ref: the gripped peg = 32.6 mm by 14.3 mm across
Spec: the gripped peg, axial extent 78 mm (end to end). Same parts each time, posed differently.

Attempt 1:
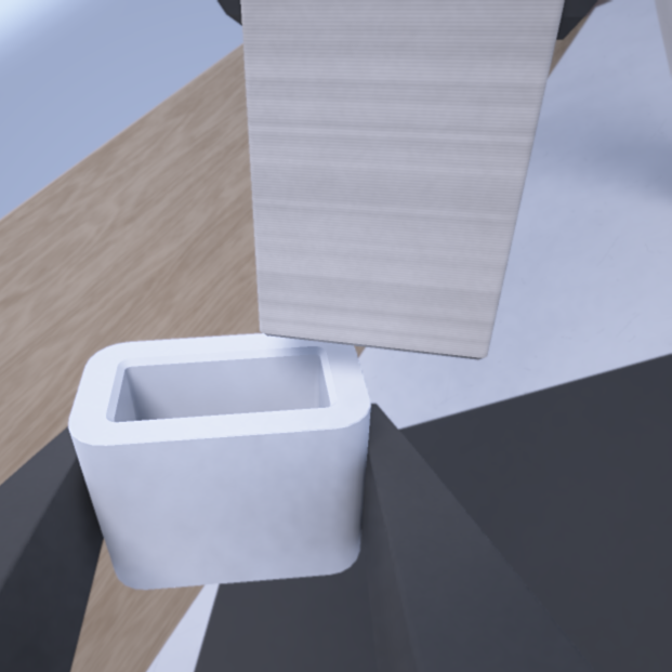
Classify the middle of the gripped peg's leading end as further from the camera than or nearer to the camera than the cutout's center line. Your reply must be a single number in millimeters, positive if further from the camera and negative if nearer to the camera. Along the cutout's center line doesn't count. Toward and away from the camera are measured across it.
2.1
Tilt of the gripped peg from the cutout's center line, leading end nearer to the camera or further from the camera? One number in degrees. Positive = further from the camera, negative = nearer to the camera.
0
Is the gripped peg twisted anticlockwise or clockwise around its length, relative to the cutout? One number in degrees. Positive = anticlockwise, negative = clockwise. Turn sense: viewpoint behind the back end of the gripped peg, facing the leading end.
-18
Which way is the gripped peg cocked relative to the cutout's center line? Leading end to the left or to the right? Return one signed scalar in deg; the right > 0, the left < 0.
0
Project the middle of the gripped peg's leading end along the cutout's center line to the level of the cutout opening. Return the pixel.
[371, 371]
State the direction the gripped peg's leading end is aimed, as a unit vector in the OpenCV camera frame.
[0.03, 0.79, 0.61]
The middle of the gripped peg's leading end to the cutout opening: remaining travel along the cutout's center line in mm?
8.5 mm

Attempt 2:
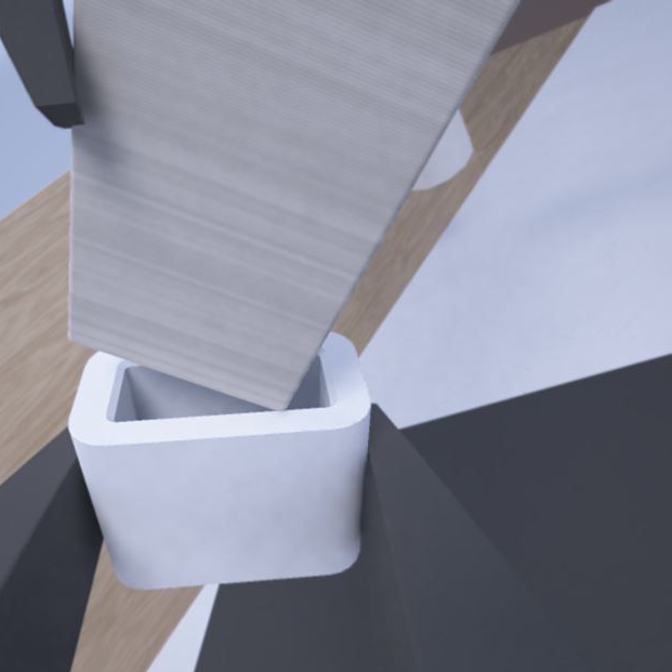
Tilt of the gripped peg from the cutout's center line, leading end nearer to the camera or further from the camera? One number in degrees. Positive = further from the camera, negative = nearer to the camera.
21
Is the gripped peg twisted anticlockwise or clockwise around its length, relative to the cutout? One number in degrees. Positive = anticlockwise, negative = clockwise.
-13
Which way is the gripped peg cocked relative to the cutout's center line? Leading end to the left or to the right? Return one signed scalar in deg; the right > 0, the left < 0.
-15
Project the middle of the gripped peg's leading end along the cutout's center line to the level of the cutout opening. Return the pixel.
[195, 382]
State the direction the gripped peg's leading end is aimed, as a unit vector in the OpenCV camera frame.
[-0.29, 0.53, 0.80]
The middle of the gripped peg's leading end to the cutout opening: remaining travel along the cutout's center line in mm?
7.1 mm

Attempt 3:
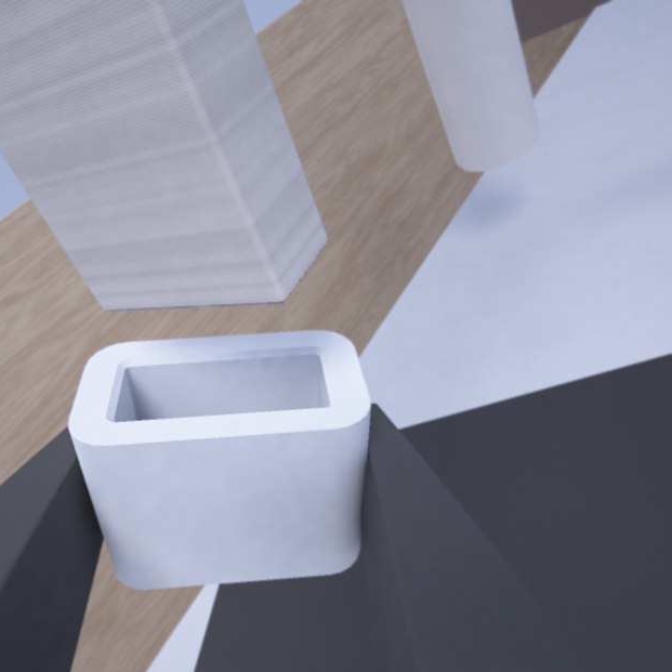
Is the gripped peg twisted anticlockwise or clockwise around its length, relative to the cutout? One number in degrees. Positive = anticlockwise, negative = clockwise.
-32
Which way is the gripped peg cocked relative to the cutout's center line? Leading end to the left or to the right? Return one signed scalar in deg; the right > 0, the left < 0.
19
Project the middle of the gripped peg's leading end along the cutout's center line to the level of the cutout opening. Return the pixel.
[223, 381]
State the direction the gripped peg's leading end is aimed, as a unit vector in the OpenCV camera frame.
[0.35, 0.73, 0.59]
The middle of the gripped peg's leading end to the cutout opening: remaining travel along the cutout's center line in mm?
17.5 mm

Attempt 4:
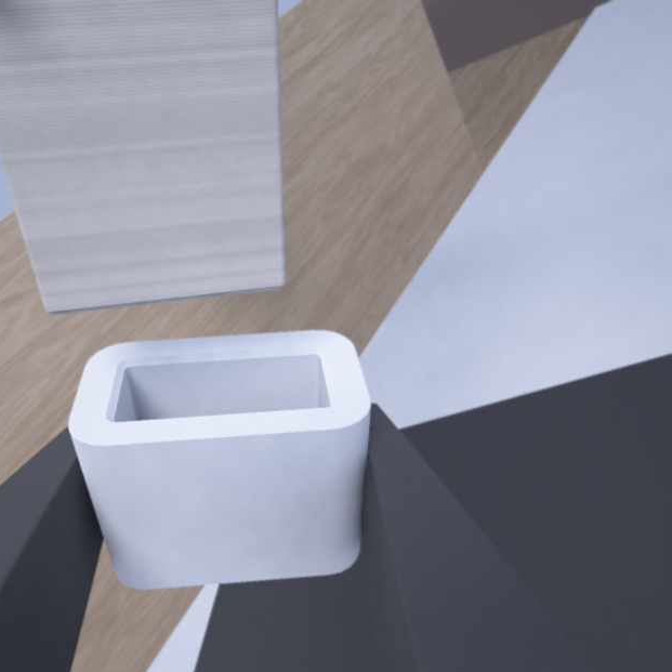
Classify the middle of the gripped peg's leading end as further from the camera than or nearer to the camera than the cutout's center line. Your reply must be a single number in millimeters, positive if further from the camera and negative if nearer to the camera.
3.5
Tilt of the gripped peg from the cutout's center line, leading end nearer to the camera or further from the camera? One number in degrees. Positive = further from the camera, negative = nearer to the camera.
0
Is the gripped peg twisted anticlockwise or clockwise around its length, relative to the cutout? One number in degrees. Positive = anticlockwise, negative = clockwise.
6
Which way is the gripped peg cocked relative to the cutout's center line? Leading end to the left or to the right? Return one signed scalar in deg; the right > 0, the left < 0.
0
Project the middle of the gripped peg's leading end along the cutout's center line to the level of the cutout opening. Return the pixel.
[182, 373]
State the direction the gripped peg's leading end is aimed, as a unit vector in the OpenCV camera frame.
[0.03, 0.79, 0.61]
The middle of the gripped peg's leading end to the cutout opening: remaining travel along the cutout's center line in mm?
16.6 mm

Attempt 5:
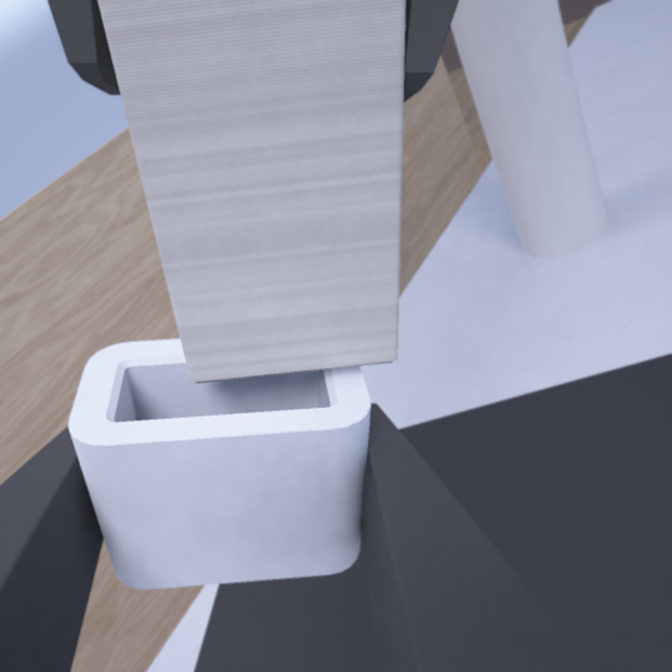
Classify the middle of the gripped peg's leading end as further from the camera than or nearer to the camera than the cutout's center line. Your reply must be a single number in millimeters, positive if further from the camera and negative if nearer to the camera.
5.3
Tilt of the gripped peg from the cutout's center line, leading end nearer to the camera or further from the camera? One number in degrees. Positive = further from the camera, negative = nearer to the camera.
0
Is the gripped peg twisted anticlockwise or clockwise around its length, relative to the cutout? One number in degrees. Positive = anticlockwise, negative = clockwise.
-2
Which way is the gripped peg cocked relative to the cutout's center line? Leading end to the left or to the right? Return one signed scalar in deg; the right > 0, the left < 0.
4
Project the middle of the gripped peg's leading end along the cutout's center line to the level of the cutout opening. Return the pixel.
[291, 358]
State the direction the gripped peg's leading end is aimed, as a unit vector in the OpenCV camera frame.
[0.10, 0.78, 0.62]
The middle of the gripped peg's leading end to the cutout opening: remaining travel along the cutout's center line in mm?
1.3 mm

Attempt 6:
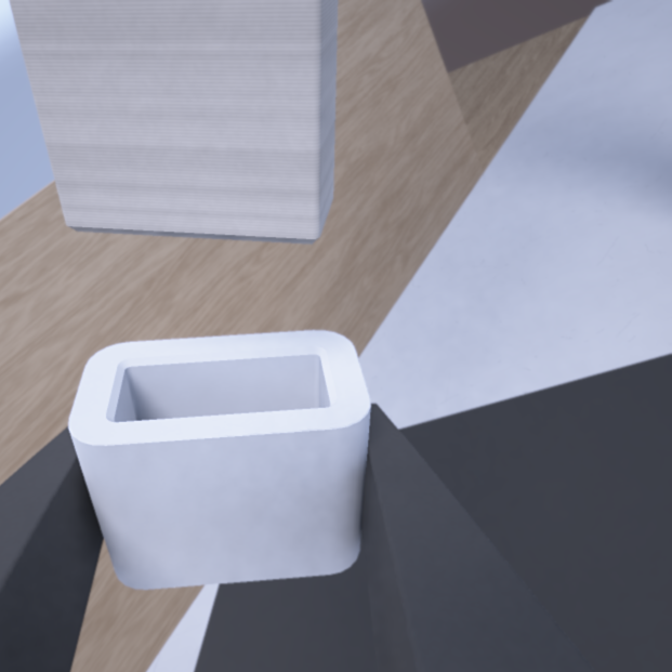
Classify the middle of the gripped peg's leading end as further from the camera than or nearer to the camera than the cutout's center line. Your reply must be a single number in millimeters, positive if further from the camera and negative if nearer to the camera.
0.0
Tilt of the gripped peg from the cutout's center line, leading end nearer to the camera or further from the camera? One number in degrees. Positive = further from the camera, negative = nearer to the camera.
0
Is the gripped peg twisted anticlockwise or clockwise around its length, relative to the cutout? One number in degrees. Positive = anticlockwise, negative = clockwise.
-15
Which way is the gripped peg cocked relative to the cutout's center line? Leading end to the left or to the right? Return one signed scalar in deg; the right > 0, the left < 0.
0
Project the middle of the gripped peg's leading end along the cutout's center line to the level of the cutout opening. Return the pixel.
[222, 381]
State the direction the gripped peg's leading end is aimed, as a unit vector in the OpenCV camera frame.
[0.03, 0.79, 0.61]
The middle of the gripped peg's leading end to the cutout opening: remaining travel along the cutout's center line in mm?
26.9 mm

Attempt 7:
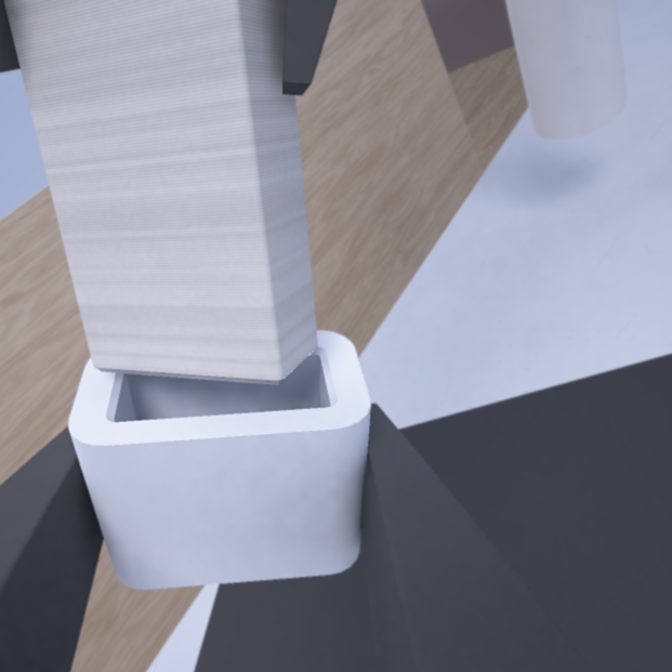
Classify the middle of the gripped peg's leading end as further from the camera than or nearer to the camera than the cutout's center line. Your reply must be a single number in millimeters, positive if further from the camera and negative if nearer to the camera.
-0.2
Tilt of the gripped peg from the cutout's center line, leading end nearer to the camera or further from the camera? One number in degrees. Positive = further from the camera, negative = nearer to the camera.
-15
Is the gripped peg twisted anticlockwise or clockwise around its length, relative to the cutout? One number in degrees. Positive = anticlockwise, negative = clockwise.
-28
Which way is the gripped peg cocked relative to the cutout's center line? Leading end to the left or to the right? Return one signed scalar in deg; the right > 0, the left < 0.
2
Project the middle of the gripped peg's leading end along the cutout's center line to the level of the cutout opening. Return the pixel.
[208, 383]
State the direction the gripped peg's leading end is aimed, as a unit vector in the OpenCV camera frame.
[0.11, 0.92, 0.39]
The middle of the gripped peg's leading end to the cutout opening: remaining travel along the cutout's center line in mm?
4.0 mm
